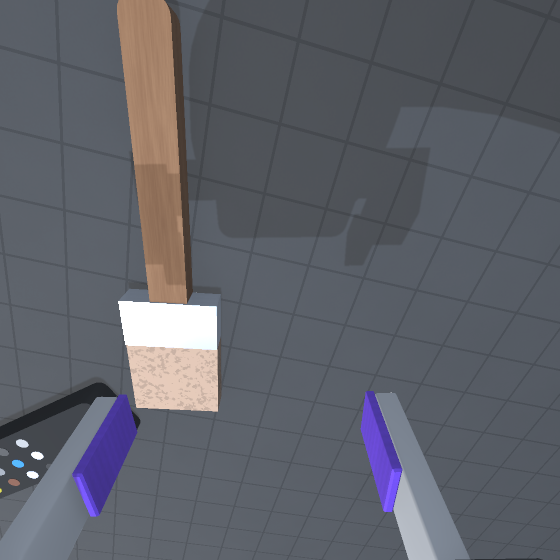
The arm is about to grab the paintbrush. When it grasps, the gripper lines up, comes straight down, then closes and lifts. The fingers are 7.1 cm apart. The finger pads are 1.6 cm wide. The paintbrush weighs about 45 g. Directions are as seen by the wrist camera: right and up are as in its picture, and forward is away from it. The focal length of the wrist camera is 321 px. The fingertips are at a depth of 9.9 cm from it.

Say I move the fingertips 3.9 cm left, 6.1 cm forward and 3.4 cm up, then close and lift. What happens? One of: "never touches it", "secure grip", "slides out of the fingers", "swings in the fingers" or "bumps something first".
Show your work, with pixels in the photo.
Open fingertips: (110, 293) and (252, 292)
Their height above the table: 0.7 cm
Way in: clear.
The fingers overlap it by 0.6 cm from their tips.
Width at the pads: 4.7 cm
Once gripped, the pads press on it head-on.
Weight: about 45 g
Center of mass: (171, 291), 0.3 cm horizontally from the middle of where it's gripped
The pads can hold that.
Answer: secure grip

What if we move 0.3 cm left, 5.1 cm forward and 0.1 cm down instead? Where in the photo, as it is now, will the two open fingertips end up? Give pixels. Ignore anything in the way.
(176, 369) and (328, 367)

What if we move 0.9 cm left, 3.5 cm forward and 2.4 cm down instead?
(149, 435) and (318, 433)

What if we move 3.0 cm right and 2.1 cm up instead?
(229, 346) and (458, 342)

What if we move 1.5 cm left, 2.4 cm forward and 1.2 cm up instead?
(121, 356) and (306, 353)

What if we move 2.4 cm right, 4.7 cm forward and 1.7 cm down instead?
(233, 408) and (389, 405)
